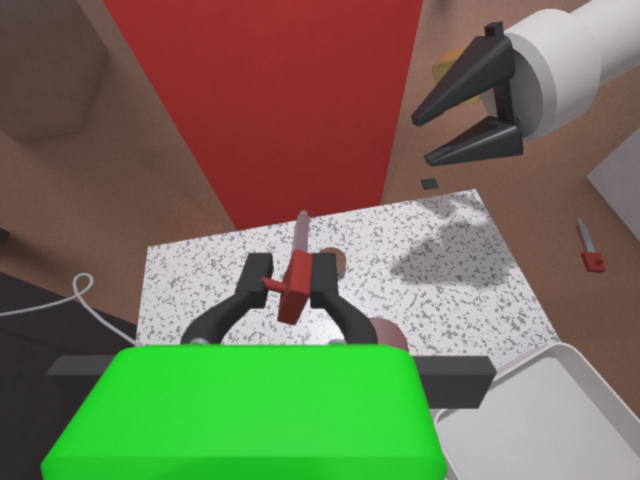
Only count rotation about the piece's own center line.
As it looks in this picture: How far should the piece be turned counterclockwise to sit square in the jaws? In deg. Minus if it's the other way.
21

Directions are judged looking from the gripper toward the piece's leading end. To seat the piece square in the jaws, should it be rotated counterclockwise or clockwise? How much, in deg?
21° counterclockwise

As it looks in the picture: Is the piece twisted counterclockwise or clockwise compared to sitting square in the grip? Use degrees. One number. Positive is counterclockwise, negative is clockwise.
-21

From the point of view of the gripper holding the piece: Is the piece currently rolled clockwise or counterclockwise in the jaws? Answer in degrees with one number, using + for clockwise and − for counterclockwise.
21
